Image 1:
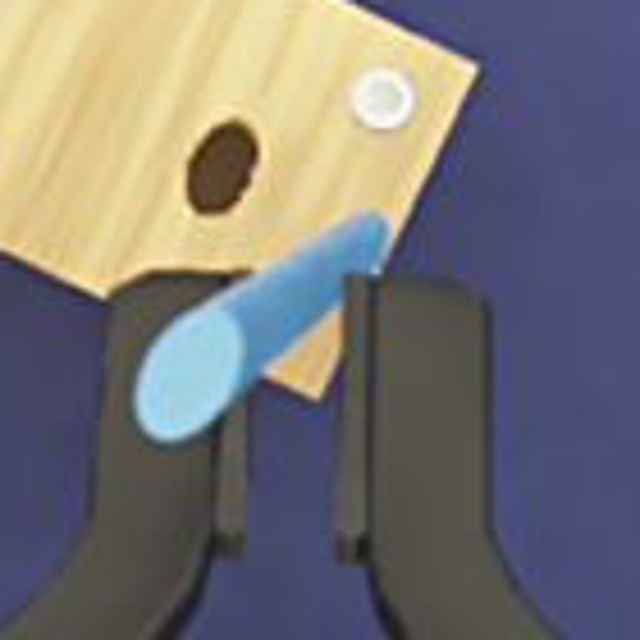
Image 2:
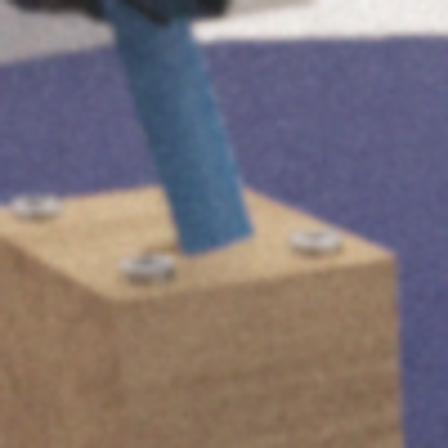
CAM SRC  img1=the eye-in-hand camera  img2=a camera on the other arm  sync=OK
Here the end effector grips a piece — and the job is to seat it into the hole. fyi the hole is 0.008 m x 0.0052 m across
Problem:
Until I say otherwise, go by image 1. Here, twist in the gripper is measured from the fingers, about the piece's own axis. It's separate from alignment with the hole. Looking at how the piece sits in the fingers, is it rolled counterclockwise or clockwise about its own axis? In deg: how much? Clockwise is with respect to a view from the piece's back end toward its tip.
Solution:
clockwise, 29°

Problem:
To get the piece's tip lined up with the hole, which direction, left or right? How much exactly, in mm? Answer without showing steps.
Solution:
left, 10 mm

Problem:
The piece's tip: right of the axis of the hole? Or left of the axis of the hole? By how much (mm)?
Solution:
right, 10 mm

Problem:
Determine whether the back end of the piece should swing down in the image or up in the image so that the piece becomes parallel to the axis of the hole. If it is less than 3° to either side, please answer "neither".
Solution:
up

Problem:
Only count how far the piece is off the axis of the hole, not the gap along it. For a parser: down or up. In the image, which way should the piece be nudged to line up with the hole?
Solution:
up

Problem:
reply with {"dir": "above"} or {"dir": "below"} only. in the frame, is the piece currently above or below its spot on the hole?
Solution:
{"dir": "below"}

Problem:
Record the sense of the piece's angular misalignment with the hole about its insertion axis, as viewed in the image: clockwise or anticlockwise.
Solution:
clockwise

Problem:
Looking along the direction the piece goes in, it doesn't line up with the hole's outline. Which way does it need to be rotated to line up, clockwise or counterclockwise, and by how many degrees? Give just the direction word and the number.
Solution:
counterclockwise 6

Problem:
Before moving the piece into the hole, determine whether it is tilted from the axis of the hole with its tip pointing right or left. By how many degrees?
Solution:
right, 13°

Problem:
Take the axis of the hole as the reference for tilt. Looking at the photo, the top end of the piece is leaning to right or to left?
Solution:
left
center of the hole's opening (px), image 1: [222, 168]
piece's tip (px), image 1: [355, 250]
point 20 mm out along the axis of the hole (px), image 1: [224, 164]
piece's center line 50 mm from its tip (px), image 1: [210, 358]
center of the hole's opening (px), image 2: [181, 247]
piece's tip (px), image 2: [219, 245]
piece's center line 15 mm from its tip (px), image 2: [168, 79]
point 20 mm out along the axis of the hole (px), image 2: [162, 29]
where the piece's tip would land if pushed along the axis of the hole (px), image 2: [221, 276]
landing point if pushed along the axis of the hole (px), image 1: [352, 249]

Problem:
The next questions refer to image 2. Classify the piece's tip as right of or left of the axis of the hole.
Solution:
right

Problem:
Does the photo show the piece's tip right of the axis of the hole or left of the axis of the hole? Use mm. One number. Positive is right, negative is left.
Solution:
+4
